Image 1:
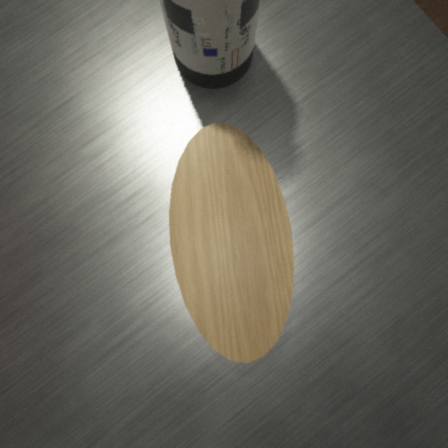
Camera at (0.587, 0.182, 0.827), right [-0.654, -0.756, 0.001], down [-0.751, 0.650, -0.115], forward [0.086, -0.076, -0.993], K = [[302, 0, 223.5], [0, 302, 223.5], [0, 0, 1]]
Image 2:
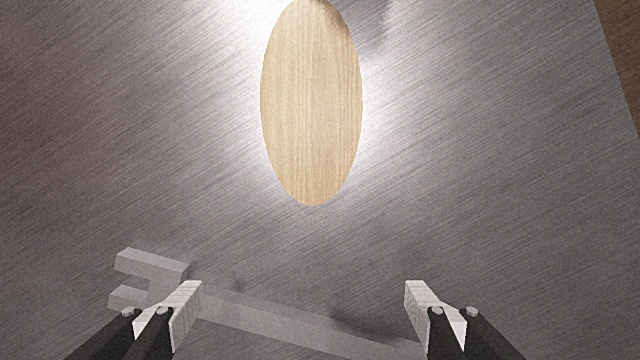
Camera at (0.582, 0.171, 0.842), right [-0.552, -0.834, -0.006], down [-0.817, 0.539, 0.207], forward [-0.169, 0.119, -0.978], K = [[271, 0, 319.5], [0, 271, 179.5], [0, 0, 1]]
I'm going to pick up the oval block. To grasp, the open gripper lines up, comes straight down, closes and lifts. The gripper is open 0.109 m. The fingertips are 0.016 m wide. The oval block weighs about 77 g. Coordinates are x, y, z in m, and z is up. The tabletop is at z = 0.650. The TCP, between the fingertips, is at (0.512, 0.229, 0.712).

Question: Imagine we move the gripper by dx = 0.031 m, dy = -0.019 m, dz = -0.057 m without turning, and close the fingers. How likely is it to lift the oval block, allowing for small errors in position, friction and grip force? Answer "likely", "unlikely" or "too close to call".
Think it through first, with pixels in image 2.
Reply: Open fingertips: (230, 199) and (382, 199)
Their height above the table: 0.005 m
Way in: clear.
The fingers overlap it by 0.016 m from their tips.
They meet a corner or a slope.
That's too steep for friction to hold.
Answer: unlikely
